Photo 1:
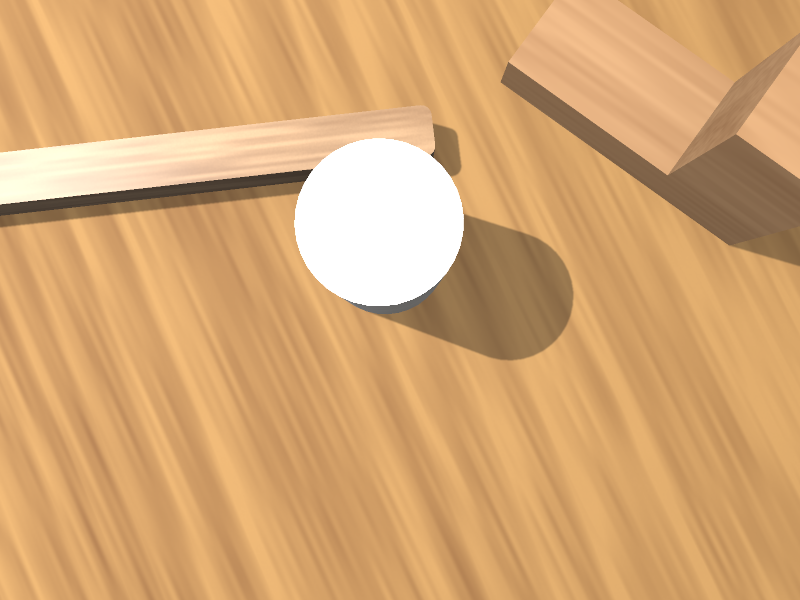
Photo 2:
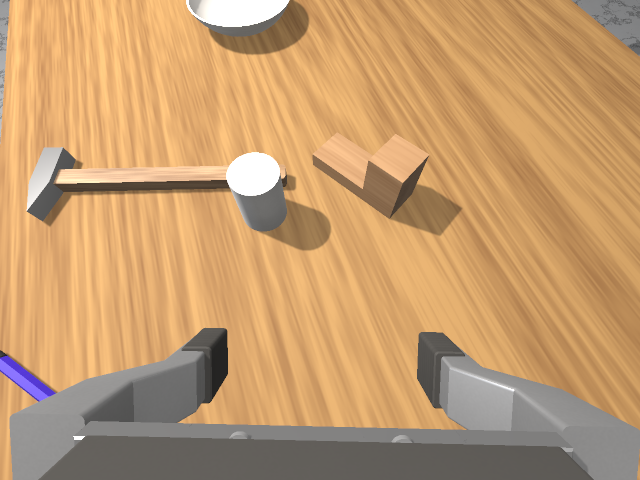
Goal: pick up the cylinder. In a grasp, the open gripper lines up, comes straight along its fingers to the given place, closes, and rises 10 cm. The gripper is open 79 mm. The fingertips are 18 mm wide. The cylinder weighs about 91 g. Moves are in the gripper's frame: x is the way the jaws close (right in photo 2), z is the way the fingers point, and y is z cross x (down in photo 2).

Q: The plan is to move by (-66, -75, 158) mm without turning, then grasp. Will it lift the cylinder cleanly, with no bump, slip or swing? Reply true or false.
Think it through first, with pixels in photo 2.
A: Open fingertips: (206, 193) and (295, 195)
Their height above the table: 45 mm
Way in: clear.
The fingers overlap it by 23 mm from their tips.
Width at the pads: 44 mm
Once gripped, the pads press on it about 5° from head-on.
Weight: about 91 g
Center of mass: (259, 194)
The pads can hold that.
Answer: true
